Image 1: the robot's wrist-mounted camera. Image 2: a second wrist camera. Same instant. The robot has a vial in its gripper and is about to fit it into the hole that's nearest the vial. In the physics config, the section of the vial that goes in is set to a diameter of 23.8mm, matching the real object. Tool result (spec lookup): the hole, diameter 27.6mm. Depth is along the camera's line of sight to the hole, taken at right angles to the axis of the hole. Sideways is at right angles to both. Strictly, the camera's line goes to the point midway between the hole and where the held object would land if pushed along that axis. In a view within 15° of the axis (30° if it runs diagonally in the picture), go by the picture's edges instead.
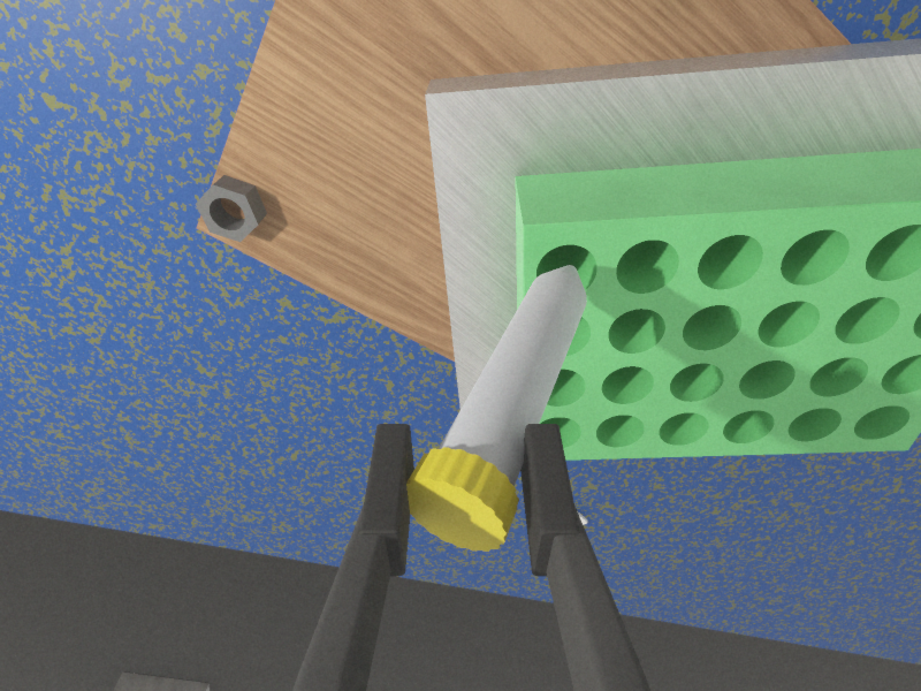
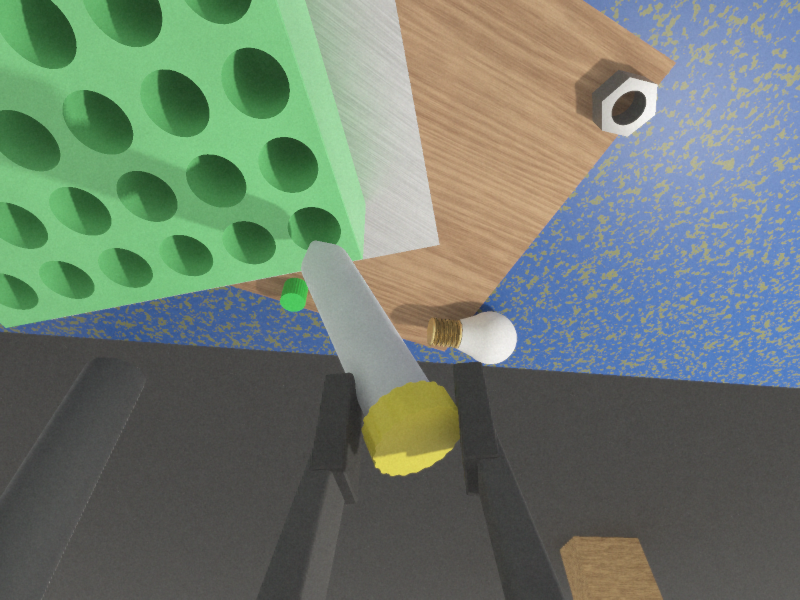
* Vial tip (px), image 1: (570, 271)
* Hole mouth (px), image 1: (566, 272)
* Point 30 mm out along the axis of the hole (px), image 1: (576, 308)
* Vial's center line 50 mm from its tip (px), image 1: (538, 337)
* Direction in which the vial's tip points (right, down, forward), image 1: [0.39, -0.60, 0.70]
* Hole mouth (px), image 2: (314, 230)
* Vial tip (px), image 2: (315, 245)
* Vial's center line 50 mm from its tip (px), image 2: (343, 297)
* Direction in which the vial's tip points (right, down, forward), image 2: [-0.39, -0.54, 0.75]
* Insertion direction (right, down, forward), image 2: [-0.03, -0.66, 0.75]
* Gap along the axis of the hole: 7.4 mm
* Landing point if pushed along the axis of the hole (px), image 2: (316, 237)
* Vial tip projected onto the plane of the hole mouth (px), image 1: (567, 262)
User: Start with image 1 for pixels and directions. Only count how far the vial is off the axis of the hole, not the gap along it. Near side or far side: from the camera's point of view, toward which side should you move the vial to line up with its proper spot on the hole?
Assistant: Far side
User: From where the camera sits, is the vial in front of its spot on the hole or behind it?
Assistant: in front
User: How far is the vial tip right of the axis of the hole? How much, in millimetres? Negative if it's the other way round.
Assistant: 1.7
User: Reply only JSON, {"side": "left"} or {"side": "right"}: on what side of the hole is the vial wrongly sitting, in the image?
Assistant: {"side": "right"}
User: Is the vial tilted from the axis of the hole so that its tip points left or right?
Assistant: Right
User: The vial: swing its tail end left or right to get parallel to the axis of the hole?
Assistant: Right
